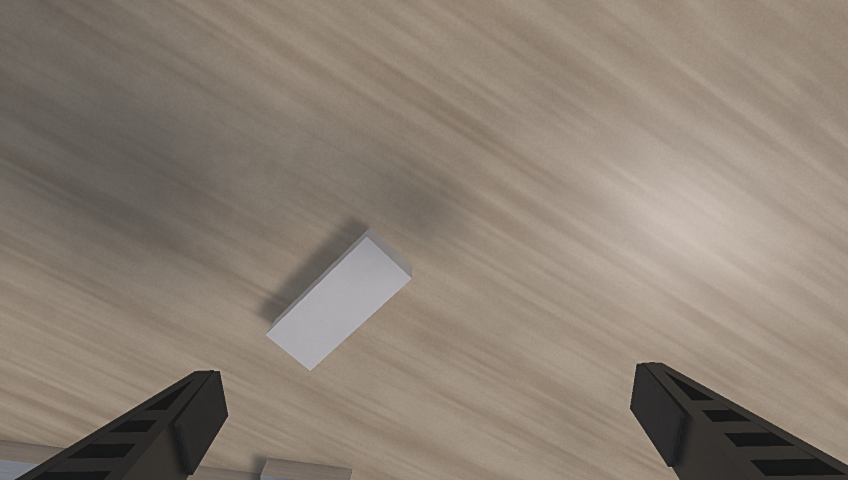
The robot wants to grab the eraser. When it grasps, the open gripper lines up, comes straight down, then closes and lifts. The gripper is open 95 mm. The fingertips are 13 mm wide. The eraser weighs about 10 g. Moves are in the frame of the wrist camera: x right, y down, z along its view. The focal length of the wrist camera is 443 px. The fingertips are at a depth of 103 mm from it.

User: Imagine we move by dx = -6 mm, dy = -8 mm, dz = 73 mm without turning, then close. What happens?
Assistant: A finger hits the eraser on the way in.

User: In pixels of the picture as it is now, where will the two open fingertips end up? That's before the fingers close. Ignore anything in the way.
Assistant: (291, 309) and (530, 305)

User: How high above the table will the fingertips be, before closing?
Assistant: -8 mm

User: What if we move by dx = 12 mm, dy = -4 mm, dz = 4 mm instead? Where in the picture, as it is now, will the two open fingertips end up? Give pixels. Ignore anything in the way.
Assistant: (279, 371) and (673, 364)

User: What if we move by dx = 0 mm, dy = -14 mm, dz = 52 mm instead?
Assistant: (292, 301) and (562, 296)

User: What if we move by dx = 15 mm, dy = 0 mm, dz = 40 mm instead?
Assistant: (325, 350) and (619, 345)
